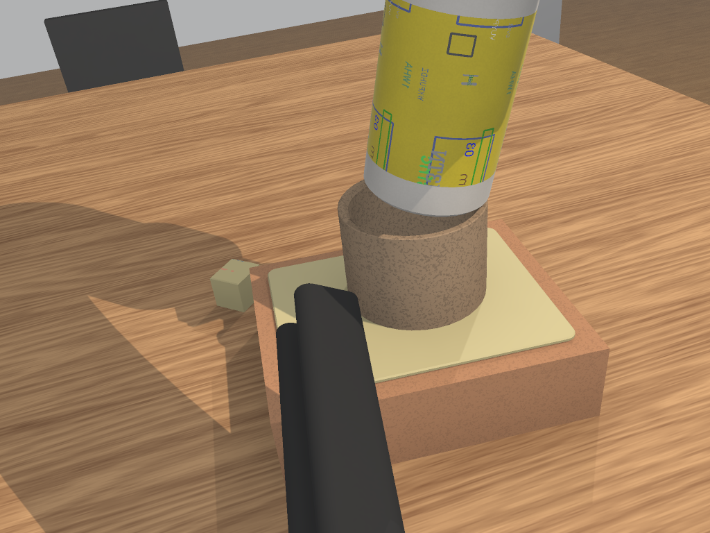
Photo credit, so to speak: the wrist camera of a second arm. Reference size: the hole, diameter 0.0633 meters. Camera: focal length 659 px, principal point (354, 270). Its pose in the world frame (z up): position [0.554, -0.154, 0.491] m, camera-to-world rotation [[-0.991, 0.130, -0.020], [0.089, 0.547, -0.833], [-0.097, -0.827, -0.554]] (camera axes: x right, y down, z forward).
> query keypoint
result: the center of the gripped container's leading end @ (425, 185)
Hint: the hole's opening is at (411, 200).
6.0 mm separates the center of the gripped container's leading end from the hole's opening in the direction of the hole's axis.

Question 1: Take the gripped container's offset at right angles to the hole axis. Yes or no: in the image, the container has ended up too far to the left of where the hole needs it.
No
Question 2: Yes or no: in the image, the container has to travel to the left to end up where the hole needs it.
Yes
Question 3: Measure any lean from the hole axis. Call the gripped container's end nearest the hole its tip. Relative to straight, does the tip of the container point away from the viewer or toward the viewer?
away
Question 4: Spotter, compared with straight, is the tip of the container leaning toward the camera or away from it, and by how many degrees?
Away from the camera, 2.2°
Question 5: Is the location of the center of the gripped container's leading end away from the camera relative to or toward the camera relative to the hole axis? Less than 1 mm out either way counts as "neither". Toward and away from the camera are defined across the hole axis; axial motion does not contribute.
Away
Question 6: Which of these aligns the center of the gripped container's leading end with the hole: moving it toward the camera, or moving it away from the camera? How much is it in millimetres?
3.4 mm toward
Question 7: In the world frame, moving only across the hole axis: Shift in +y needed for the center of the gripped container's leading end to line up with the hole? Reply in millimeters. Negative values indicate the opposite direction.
2.3
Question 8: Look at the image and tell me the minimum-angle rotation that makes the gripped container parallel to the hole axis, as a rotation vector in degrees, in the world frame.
[4, 11, 0]
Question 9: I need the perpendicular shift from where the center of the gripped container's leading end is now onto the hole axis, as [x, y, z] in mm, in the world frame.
[7.7, 2.3, 0.0]
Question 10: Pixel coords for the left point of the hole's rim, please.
(347, 203)
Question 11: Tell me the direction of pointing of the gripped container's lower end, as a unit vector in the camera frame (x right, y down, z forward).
[-0.10, 0.80, 0.59]
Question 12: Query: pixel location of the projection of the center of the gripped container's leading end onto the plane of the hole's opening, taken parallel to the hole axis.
(426, 196)
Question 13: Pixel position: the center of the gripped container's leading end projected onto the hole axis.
(411, 189)
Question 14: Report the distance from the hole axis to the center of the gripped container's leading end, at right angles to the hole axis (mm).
8.0
